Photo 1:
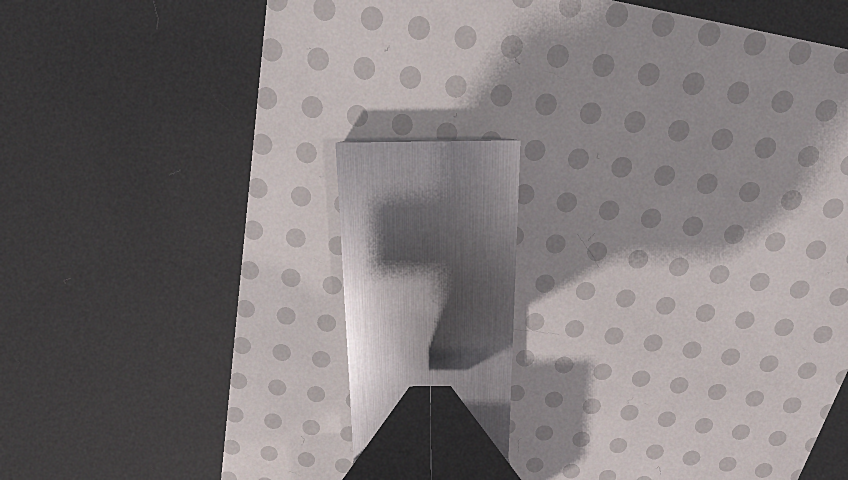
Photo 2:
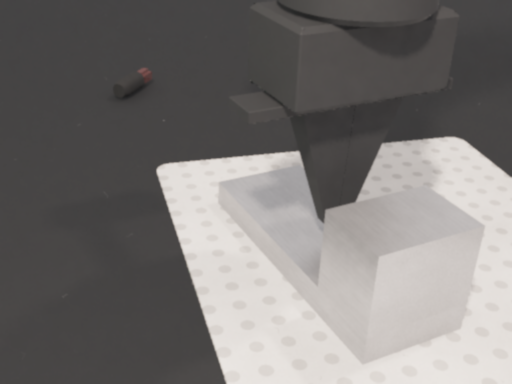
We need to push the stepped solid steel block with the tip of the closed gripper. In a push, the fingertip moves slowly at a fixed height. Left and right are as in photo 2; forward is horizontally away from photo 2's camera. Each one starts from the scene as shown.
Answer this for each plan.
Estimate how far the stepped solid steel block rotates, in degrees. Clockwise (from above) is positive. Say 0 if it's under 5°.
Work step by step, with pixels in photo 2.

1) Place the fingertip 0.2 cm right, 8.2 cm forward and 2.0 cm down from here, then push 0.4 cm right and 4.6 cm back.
Center of mass: [353, 250]
Path: [320, 179] to [333, 217]
Looking along the push, its line passes 0.1 cm left of the center of mass.
The fingertip meets that side 67° from head-on, so it slides along it, and the force ends up right of the center of mass.
That turns it counterclockwise.
Answer: -11

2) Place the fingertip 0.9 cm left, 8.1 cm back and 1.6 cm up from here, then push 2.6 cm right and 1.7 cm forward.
Center of mass: [353, 250]
Path: [332, 291] to [389, 269]
Looking along the push, its line passes 4.3 cm right of the center of mass.
Pushing on the right turns it counterclockwise.
Answer: -14
